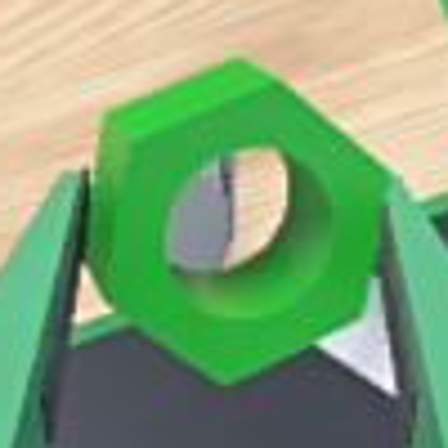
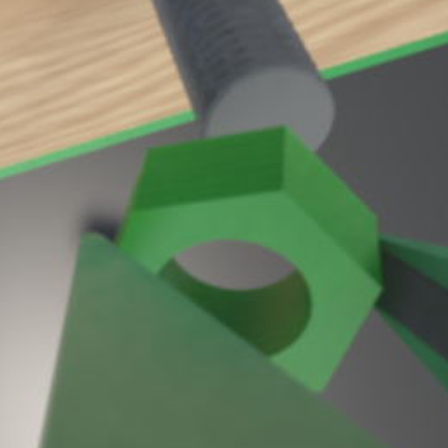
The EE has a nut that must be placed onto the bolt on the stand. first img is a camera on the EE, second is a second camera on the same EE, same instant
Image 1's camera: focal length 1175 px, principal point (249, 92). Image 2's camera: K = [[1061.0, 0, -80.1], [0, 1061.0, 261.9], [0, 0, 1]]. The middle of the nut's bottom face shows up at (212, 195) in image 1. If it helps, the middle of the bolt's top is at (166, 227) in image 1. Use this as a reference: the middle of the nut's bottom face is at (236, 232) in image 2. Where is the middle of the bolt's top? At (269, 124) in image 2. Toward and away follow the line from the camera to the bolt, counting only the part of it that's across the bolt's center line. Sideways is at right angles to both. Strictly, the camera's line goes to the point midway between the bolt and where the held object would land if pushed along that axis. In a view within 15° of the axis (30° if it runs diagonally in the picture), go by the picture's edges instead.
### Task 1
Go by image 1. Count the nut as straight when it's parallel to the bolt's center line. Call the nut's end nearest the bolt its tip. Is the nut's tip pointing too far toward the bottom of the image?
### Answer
No
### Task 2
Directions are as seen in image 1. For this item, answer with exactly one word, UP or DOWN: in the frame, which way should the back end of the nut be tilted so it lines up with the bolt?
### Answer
UP
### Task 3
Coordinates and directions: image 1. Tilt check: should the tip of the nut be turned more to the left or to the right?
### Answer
right
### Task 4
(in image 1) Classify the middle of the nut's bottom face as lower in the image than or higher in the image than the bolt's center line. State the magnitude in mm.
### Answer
8 mm higher
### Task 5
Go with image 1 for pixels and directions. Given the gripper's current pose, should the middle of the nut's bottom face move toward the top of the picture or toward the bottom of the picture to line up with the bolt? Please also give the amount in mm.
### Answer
8 mm down
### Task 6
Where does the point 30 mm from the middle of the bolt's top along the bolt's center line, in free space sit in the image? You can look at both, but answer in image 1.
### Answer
(151, 292)
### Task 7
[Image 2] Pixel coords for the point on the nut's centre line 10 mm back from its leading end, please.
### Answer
(232, 272)
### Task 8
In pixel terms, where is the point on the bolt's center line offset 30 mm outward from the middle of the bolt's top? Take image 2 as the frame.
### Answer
(328, 251)
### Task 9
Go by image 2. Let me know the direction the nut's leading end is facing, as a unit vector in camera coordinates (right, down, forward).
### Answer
[0.28, -0.57, 0.77]
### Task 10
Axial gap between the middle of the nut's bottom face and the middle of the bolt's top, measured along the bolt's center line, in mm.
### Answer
15 mm
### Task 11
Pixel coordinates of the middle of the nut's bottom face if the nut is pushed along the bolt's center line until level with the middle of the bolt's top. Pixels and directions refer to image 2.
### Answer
(214, 170)
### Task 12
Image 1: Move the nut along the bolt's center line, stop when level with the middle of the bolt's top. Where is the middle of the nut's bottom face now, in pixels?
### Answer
(214, 170)
